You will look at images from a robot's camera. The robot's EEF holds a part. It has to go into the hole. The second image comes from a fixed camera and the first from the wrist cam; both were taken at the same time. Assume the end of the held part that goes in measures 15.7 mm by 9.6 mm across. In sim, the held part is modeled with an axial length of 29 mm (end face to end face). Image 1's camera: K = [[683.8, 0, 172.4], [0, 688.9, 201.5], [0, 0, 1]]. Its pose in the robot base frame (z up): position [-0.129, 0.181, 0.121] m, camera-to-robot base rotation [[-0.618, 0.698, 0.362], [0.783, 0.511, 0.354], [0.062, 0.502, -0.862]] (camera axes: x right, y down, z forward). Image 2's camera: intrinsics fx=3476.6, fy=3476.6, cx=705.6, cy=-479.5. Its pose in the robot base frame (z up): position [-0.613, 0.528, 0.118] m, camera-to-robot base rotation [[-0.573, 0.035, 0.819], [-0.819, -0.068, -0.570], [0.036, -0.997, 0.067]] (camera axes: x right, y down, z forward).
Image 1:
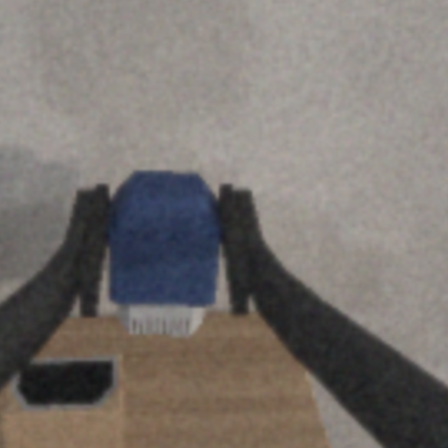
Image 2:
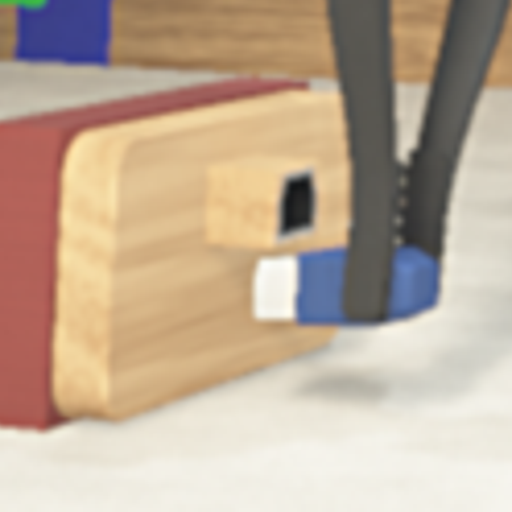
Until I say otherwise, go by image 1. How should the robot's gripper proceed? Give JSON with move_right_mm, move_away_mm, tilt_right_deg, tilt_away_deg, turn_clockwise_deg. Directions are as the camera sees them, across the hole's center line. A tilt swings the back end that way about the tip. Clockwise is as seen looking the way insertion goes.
{"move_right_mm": -17.3, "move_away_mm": -11.3, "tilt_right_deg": -2, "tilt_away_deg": 4, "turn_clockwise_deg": -3}
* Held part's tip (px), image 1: (160, 317)
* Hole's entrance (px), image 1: (65, 382)
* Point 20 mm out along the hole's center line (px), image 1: (56, 288)
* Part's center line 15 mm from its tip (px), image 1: (163, 252)
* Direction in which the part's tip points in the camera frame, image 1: [-0.04, 0.83, 0.56]
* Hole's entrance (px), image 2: (297, 203)
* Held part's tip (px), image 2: (274, 285)
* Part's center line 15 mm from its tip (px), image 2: (352, 286)
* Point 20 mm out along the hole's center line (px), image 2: (400, 211)
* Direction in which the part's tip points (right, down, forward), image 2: [-0.95, 0.06, 0.32]
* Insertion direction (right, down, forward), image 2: [-0.95, -0.01, 0.30]
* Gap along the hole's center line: 3.6 mm
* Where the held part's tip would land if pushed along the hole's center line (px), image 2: (255, 283)
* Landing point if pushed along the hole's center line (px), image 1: (160, 332)
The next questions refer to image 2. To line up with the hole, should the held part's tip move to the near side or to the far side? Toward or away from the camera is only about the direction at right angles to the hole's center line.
Far side
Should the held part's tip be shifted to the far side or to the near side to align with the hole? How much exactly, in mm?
Far side, 14.8 mm
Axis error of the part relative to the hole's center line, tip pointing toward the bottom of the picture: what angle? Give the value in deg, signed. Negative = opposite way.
4
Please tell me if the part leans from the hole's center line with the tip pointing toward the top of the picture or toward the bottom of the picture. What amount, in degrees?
Down, 4°
